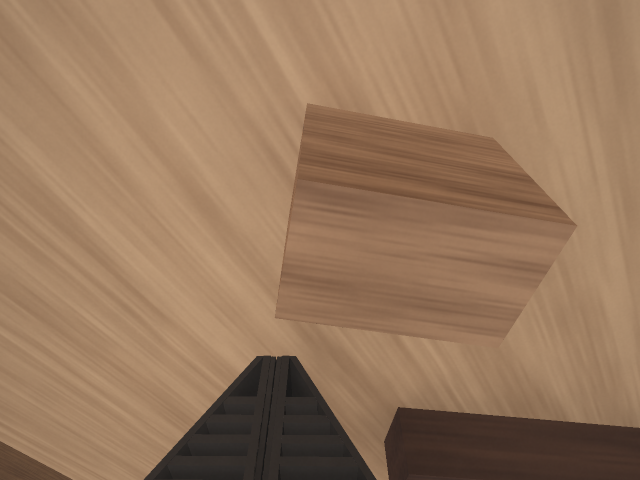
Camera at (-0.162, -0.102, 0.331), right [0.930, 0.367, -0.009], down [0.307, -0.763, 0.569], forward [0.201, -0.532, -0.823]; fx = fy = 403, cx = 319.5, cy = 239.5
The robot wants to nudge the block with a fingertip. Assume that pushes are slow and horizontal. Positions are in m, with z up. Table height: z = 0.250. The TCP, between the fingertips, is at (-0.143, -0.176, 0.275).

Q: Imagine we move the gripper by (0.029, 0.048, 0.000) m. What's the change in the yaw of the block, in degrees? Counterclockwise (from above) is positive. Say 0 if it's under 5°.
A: 32

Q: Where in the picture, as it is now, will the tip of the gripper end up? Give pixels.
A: (525, 259)

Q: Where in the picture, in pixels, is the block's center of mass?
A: (396, 217)

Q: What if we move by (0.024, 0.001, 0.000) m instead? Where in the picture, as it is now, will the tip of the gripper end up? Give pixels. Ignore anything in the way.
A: (377, 399)

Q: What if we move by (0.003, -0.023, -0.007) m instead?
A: (266, 409)

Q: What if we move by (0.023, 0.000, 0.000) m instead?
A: (373, 402)
